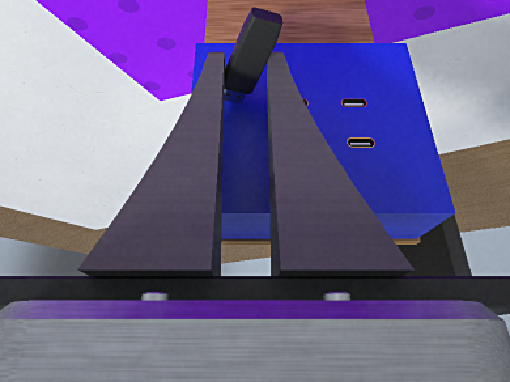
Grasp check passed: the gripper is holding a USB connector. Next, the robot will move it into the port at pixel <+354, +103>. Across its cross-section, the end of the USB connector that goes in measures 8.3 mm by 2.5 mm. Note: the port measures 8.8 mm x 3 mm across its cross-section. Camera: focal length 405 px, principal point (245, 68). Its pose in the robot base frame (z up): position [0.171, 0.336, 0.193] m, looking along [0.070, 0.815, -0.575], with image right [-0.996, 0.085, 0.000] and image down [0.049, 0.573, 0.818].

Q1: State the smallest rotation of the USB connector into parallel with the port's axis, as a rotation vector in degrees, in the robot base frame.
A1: [-15, 1, 19]
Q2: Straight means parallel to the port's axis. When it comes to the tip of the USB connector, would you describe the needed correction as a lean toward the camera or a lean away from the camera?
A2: Away
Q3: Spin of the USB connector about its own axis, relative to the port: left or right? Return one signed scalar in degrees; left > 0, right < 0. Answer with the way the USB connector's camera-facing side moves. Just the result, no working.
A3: 0
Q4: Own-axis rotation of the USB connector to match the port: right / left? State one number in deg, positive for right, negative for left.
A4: 0
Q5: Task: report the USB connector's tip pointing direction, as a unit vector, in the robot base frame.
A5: [0.40, 0.88, 0.26]
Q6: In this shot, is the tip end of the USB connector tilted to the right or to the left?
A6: It's tilted to the left.
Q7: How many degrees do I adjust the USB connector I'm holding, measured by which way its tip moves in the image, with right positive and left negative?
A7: 15°
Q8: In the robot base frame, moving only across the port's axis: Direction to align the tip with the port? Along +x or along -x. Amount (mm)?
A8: -x, 43.8 mm
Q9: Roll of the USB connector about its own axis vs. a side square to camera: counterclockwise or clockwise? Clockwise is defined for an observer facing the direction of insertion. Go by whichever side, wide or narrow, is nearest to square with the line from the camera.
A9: Counterclockwise
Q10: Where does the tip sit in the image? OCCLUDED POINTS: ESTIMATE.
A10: (230, 99)
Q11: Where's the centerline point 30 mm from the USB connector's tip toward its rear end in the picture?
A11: (259, 33)
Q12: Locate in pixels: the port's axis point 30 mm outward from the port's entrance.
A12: (376, 51)
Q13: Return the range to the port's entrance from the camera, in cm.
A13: 15.0 cm
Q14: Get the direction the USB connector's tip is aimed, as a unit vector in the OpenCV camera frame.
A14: [-0.32, 0.74, 0.59]
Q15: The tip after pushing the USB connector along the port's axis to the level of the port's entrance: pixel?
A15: (230, 102)
